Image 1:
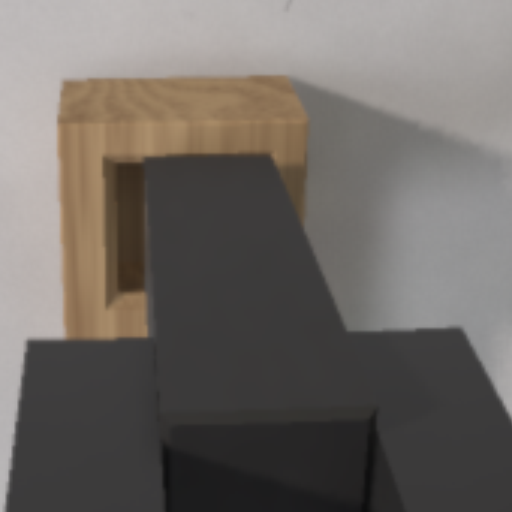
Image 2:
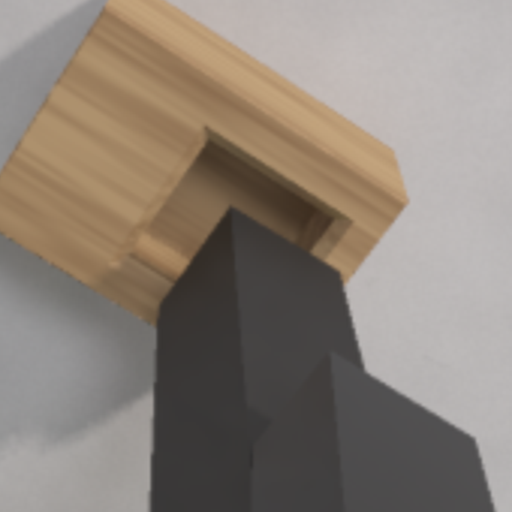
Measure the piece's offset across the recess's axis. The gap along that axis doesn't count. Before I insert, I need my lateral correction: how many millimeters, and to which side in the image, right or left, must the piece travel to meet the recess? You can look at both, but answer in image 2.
3.1 mm, left

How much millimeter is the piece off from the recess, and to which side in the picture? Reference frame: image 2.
3.1 mm to the right

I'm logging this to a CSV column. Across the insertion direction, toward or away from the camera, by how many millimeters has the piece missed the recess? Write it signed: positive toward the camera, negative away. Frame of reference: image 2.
-4.7

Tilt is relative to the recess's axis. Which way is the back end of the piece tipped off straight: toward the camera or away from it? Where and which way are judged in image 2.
The back end is tipped away from the camera.

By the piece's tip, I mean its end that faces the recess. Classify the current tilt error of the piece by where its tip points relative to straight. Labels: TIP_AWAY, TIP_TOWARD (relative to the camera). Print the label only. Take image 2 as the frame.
TIP_TOWARD

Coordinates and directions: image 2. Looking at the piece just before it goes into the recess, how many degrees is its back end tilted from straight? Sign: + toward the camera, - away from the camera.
-2°

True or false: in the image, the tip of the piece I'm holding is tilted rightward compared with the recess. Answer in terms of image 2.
False

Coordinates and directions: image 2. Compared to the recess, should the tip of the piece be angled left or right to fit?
Right.

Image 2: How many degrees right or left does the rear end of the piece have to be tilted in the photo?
4° left.
